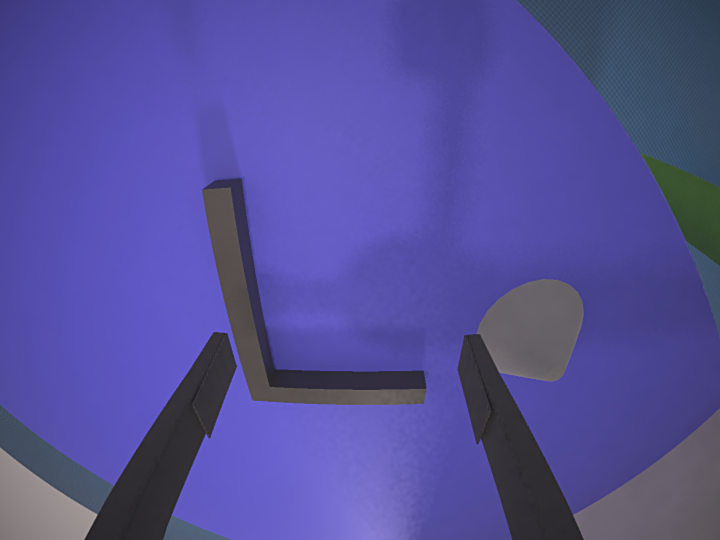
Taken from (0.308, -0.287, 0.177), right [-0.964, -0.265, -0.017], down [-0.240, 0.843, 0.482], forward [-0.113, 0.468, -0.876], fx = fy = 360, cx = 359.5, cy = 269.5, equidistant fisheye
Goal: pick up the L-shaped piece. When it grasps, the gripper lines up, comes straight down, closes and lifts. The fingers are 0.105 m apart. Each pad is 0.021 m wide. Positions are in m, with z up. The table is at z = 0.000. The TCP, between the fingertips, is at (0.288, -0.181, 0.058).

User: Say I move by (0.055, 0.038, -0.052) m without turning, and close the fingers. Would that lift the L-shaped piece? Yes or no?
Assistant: Yes

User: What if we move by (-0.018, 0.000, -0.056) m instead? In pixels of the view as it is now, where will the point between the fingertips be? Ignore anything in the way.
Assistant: (379, 295)

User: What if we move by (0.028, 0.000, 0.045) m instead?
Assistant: (261, 421)
